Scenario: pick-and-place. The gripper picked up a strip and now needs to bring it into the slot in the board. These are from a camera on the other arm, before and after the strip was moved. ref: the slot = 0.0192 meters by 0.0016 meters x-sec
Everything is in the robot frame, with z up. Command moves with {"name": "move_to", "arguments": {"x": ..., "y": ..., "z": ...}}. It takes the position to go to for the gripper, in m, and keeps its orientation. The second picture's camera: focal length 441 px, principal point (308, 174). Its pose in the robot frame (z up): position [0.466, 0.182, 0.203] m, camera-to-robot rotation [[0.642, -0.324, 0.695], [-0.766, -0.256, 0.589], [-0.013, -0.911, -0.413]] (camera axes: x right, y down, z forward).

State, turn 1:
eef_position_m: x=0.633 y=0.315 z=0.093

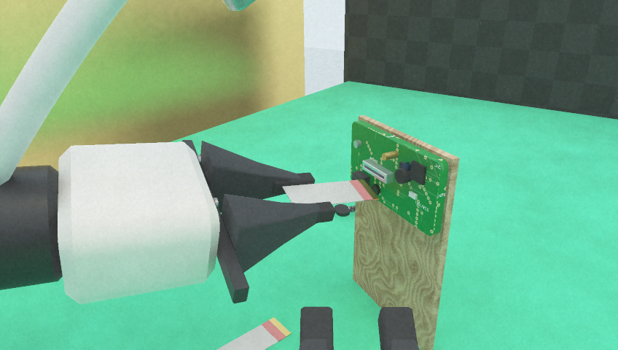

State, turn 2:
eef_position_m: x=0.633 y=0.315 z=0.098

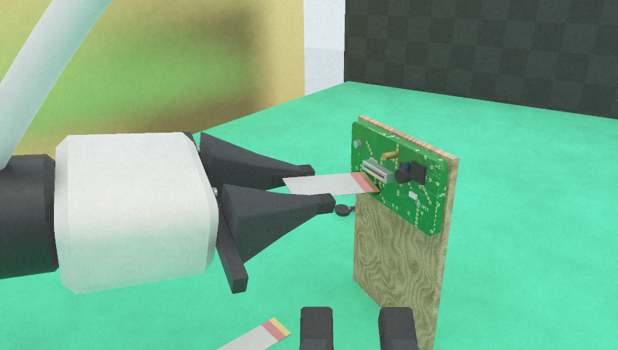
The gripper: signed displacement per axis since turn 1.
x=0.000 y=0.000 z=0.005
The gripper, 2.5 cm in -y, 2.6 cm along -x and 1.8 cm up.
{"name": "move_to", "arguments": {"x": 0.607, "y": 0.290, "z": 0.116}}
